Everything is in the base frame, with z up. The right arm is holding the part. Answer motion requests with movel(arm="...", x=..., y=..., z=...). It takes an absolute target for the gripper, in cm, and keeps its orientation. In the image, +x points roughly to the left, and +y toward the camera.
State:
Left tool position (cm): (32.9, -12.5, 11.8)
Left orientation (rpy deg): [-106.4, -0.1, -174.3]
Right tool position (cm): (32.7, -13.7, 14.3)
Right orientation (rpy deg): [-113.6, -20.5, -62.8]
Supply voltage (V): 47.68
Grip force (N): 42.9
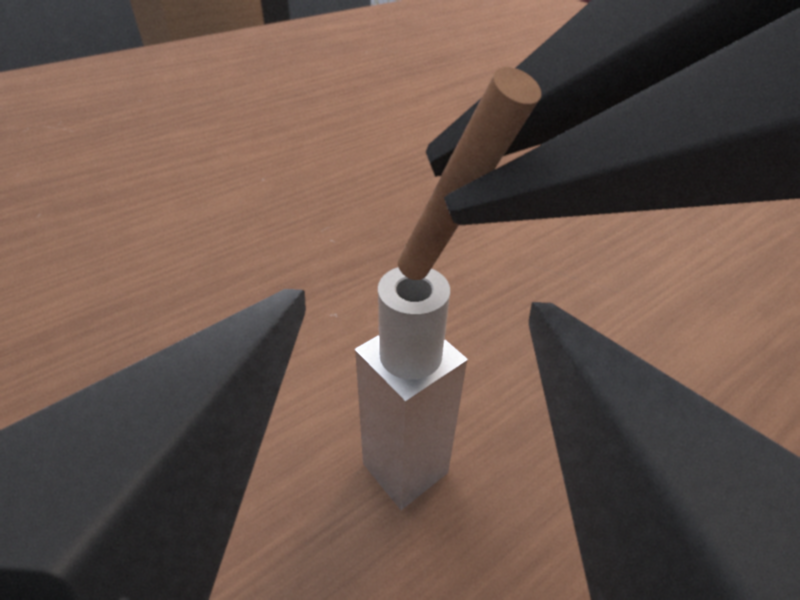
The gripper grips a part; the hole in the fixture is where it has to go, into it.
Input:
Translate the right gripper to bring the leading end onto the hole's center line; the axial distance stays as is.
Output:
movel(arm="right", x=32.7, y=-13.8, z=14.3)
